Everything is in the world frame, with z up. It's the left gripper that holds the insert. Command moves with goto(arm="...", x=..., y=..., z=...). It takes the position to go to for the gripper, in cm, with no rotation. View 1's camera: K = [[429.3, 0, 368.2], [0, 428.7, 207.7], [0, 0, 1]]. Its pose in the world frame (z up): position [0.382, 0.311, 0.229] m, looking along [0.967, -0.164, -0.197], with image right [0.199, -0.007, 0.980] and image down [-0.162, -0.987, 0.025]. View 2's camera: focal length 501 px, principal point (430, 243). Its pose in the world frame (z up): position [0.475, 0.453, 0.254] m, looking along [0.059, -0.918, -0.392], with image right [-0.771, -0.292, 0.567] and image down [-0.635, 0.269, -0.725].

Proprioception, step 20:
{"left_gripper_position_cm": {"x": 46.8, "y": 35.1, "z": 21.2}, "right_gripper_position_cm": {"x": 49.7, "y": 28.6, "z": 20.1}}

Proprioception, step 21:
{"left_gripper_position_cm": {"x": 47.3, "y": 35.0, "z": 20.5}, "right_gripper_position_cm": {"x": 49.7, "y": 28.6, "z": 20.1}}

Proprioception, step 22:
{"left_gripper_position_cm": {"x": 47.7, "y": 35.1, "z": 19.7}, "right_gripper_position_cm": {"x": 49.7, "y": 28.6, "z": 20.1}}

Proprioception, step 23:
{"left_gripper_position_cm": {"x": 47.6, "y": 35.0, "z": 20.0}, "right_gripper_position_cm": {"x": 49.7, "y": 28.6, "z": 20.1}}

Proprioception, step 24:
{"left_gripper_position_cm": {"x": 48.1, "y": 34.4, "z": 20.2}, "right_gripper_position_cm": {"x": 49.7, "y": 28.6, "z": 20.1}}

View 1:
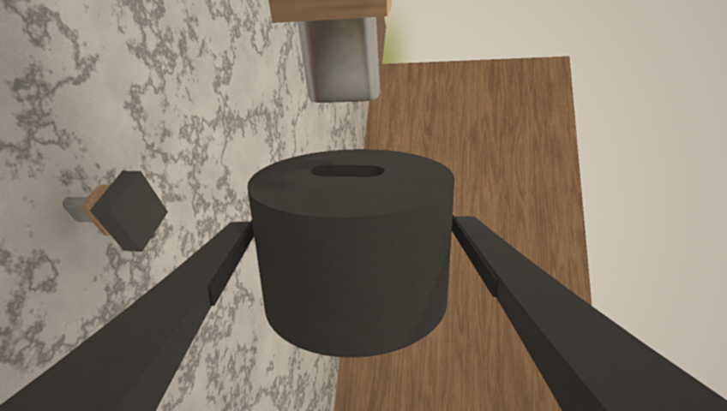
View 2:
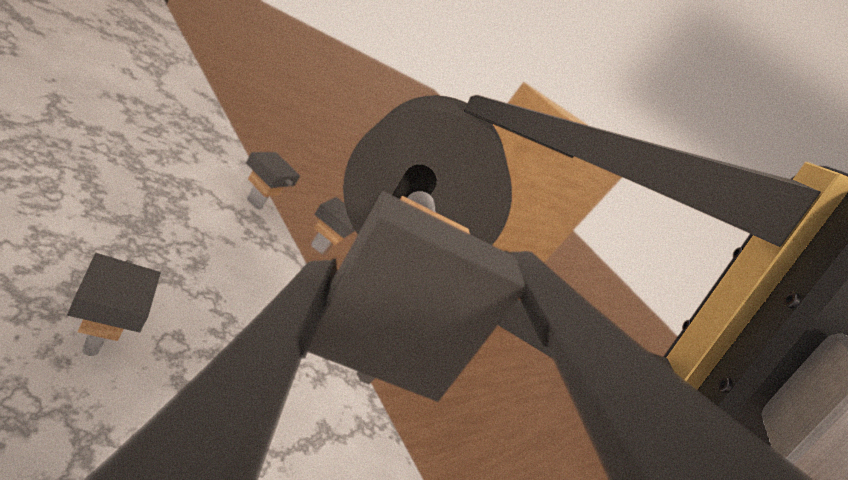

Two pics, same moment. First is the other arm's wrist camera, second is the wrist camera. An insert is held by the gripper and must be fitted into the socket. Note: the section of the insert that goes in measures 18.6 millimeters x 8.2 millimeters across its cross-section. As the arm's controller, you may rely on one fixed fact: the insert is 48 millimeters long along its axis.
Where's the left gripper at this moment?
{"x": 48.1, "y": 34.4, "z": 20.2}

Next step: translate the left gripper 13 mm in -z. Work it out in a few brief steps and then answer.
Now at {"x": 48.1, "y": 34.4, "z": 20.2}
Move by {"x": 0.0, "y": 0.0, "z": -1.3}
x: 48.1 + 0.0 = 48.1
y: 34.4 + 0.0 = 34.4
z: 20.2 - 1.3 = 18.9
=> goto(arm="left", x=48.1, y=34.4, z=18.9)
